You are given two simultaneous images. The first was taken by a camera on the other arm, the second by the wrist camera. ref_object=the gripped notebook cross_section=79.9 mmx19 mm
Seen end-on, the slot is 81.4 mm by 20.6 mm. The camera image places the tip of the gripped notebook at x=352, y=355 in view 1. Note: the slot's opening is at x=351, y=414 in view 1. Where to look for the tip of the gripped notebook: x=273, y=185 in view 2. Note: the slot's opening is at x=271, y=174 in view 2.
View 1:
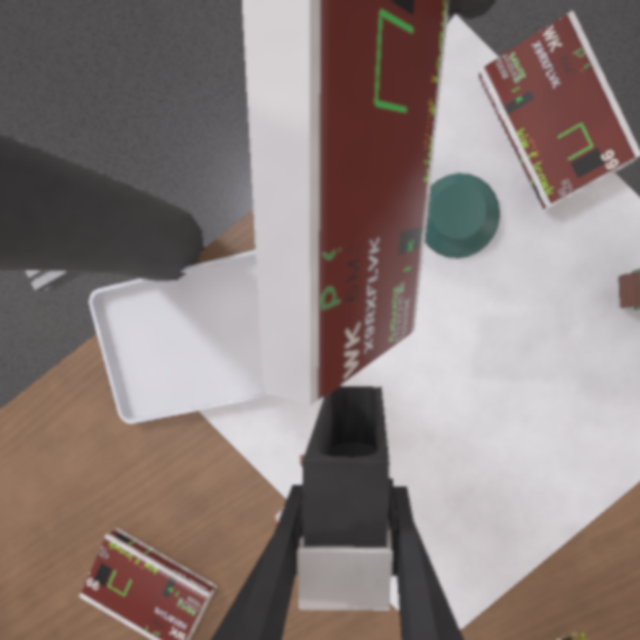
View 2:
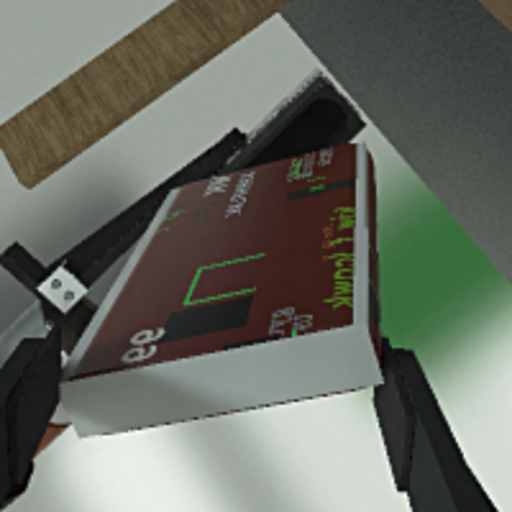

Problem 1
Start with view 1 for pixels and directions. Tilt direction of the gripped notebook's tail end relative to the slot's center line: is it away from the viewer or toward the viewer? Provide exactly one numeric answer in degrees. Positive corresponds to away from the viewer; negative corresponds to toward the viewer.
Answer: -12

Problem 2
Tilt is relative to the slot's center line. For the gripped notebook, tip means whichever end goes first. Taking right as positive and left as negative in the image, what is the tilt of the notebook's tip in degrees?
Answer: -2°

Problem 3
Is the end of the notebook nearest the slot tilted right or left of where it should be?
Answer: left

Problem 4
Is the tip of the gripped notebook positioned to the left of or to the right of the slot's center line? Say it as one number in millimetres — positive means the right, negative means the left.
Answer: 0.1

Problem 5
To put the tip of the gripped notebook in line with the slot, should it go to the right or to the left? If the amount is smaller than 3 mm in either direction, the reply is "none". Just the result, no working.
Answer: none

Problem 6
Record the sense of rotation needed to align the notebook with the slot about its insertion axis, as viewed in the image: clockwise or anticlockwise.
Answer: anticlockwise

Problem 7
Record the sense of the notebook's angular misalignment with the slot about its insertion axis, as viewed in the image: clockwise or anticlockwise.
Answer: clockwise

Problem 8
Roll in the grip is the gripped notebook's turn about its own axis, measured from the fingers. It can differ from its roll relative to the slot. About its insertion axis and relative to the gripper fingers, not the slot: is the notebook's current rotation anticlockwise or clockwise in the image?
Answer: anticlockwise

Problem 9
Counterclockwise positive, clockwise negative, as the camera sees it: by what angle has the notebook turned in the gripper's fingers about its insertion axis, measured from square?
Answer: 20°

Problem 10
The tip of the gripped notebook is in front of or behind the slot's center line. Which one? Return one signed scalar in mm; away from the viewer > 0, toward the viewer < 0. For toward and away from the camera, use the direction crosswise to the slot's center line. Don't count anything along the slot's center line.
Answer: 0.7

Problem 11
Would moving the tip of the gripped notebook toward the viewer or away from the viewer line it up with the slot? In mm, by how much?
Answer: toward, 0.7 mm
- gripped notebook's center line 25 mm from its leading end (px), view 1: x=355, y=287
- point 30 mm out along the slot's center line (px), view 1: x=352, y=335
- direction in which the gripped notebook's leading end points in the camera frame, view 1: [-0.06, 0.88, 0.46]
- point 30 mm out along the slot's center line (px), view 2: x=272, y=191
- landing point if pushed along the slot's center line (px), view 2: x=272, y=173
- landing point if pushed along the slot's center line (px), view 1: x=351, y=413
